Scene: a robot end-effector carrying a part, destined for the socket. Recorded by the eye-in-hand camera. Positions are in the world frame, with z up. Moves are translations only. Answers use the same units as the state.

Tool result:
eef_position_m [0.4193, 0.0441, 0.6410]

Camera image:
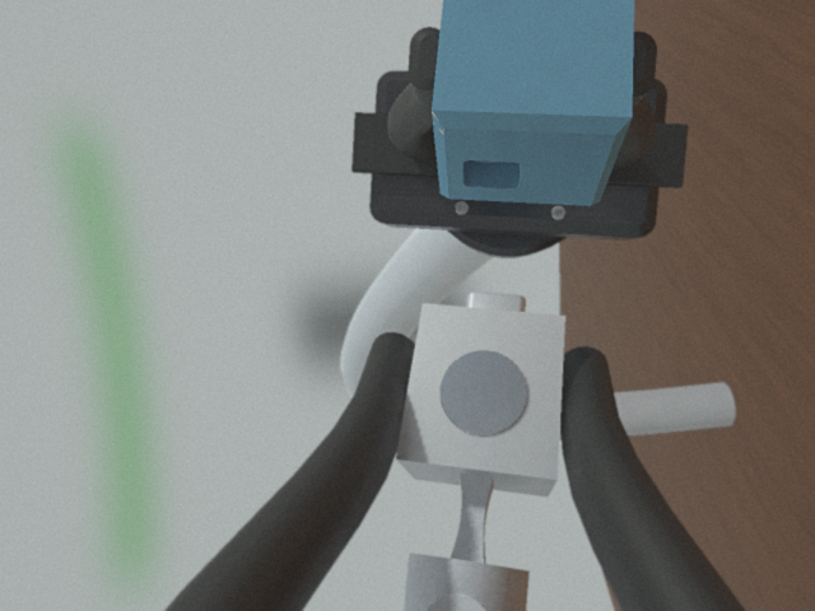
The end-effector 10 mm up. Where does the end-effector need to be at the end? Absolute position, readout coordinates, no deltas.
[0.4193, 0.0441, 0.6510]
